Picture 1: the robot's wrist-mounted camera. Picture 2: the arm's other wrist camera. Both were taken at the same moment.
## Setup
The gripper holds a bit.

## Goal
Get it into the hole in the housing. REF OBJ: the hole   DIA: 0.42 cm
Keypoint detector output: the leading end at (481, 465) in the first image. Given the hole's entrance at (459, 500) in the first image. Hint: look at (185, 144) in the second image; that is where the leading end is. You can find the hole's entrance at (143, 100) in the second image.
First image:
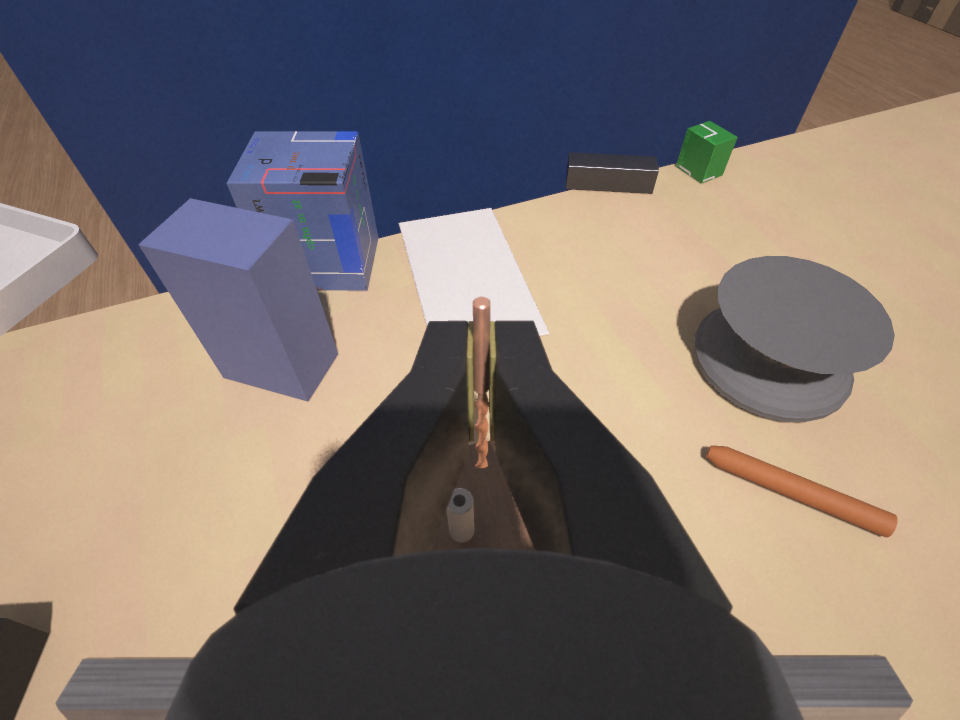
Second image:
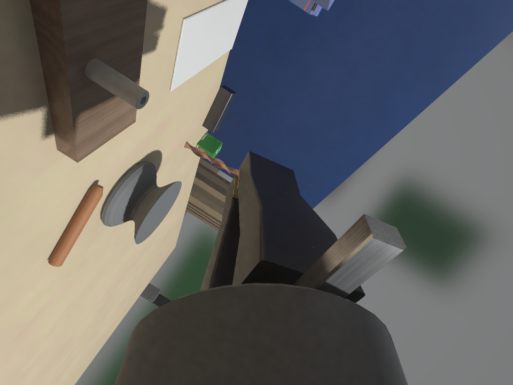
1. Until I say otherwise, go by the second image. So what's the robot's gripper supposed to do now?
Tilt the bit's back end 3° toward the bottom of the picture and 5° toward the viewer, pivoting on its leading end. Move the bit 6.2 mm toward the top of the picture and 3.6 mm toward the viewer. Then slide it straight in.
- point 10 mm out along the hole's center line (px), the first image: (458, 487)
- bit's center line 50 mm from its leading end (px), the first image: (481, 340)
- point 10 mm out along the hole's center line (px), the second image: (162, 113)
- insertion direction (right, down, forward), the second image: [-0.84, -0.54, -0.02]
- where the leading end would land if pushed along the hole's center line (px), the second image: (139, 114)
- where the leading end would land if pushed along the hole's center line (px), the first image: (481, 501)
